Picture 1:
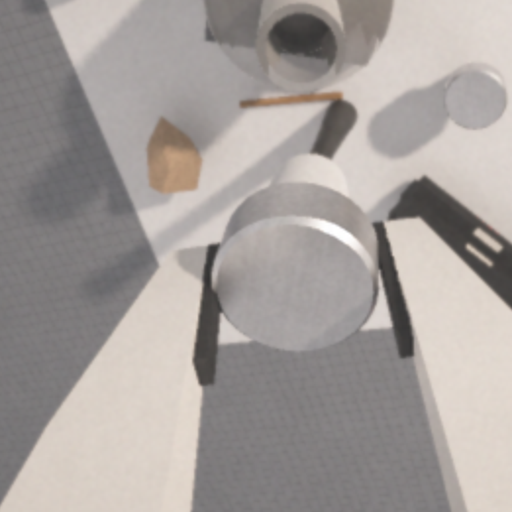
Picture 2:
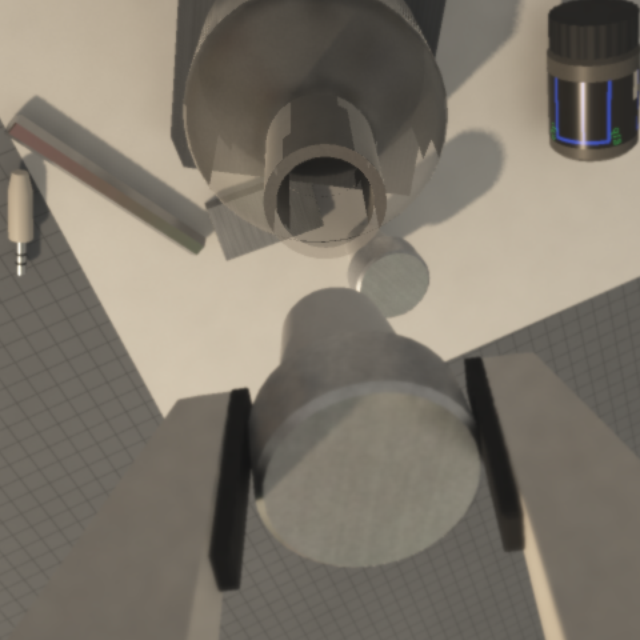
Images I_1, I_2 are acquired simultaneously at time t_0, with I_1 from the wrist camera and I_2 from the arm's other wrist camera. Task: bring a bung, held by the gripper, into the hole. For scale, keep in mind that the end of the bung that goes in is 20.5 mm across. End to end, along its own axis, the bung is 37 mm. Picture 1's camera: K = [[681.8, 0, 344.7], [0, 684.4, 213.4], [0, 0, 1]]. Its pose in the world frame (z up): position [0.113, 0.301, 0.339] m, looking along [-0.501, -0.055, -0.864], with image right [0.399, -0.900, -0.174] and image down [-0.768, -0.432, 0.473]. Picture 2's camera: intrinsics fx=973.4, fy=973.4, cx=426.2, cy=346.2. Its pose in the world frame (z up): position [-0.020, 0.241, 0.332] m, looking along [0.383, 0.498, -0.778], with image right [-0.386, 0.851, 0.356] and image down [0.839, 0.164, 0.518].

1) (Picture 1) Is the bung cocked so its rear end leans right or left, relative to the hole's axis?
Left
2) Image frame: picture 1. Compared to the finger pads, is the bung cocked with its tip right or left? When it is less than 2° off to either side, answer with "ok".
Right
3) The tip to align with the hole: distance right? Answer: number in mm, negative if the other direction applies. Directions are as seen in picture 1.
-0.8
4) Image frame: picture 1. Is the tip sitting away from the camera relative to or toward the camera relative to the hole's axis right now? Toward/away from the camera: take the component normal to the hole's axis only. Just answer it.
Away
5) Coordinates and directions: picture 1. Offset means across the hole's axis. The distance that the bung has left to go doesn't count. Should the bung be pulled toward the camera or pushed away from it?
pulled
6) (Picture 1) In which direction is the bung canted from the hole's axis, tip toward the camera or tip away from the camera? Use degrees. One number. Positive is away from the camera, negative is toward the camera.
1
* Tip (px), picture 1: [309, 187]
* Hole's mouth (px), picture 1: [301, 48]
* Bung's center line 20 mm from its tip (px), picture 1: [302, 237]
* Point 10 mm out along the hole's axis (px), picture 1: [301, 59]
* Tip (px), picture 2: [333, 333]
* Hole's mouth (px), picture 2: [325, 203]
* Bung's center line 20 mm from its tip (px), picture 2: [353, 406]
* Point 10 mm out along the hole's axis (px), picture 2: [327, 221]
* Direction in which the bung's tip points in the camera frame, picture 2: [-0.21, -0.51, 0.83]
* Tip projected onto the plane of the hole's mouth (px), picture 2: [319, 169]
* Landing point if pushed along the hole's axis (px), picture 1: [305, 74]
